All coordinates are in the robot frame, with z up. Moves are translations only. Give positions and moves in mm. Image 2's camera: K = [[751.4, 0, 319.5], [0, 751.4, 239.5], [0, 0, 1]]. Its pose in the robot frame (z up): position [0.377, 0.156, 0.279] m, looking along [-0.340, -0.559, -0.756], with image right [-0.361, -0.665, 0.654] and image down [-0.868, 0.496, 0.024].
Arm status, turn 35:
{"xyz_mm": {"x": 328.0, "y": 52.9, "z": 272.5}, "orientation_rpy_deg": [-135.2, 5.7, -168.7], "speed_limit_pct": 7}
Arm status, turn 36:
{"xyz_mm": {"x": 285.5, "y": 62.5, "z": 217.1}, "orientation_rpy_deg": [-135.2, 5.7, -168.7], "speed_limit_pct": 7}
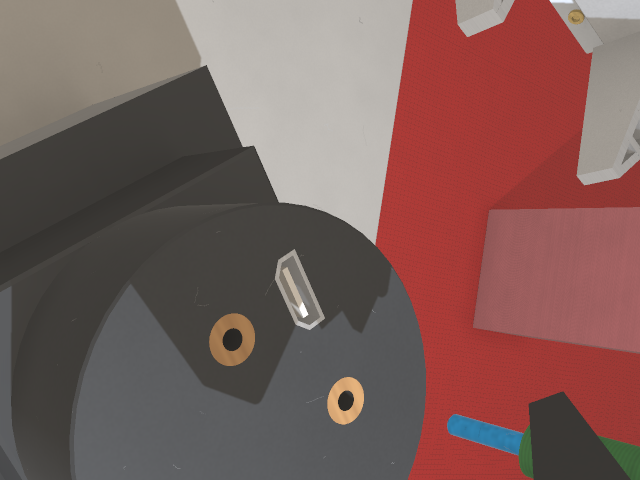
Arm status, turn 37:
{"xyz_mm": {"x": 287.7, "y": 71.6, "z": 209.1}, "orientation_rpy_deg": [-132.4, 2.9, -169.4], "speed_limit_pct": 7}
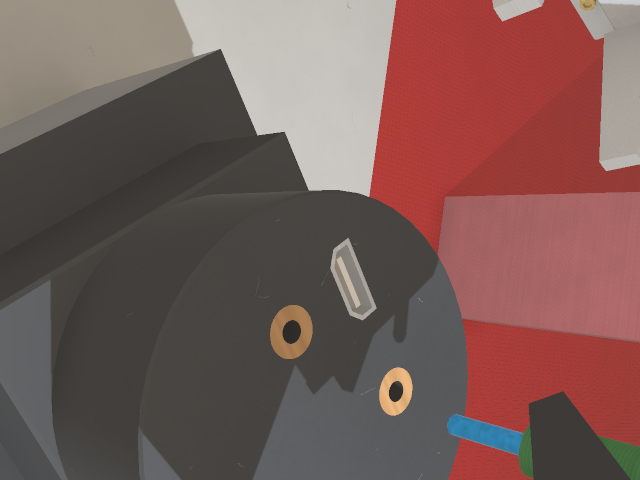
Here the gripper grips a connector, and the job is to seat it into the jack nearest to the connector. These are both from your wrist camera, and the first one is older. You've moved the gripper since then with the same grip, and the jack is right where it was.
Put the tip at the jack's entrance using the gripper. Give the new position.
{"x": 290.8, "y": 69.7, "z": 194.3}

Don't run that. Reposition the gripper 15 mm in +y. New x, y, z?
{"x": 287.7, "y": 86.6, "z": 209.1}

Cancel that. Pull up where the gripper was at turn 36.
{"x": 285.5, "y": 62.5, "z": 217.1}
